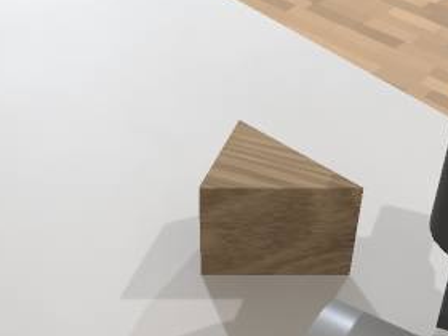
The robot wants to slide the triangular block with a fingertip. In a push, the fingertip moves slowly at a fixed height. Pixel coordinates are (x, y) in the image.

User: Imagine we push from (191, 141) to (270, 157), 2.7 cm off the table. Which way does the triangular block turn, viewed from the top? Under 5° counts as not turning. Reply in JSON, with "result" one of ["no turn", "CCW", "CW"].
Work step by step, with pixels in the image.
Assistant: In the image, it goes mostly right.
The center of mass is at (264, 209). Projected to the push's height, it's at (264, 195).
The push's line passes above the center of mass.
Pushing right, above the center of mass, turns it clockwise.
Answer: {"result": "CW"}
